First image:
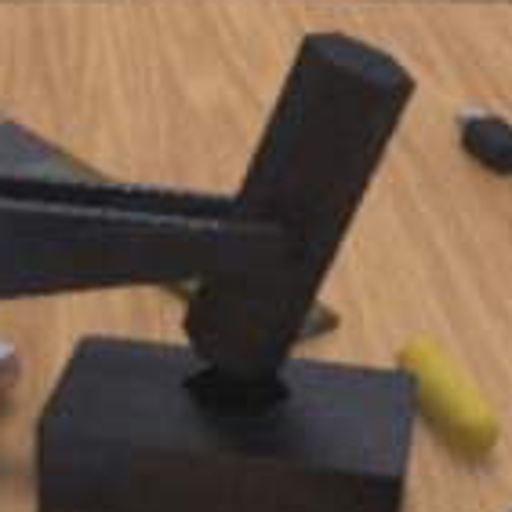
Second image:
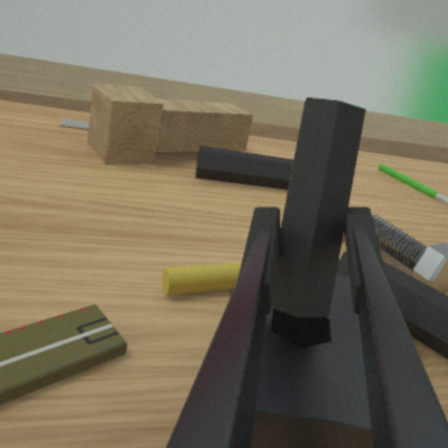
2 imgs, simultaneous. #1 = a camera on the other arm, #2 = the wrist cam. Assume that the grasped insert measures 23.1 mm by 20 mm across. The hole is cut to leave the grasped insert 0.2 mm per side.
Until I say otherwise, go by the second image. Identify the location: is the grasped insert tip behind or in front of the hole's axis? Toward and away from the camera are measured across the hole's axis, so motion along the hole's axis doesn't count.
in front

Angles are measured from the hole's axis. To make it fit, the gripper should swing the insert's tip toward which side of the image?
Left

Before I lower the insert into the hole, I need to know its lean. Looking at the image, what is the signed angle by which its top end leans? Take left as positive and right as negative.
4°

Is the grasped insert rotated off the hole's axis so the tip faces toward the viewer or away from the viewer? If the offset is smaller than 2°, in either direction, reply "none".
toward

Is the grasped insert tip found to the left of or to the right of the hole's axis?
left
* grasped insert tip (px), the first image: [231, 346]
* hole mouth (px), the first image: [236, 387]
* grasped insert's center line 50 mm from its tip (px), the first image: [325, 138]
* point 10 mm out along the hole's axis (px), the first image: [238, 345]
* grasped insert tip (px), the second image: [297, 306]
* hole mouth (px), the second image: [301, 324]
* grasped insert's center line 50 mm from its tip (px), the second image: [324, 157]
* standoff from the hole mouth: 7.8 mm
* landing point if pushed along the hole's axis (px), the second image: [292, 326]
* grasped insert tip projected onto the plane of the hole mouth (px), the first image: [230, 379]
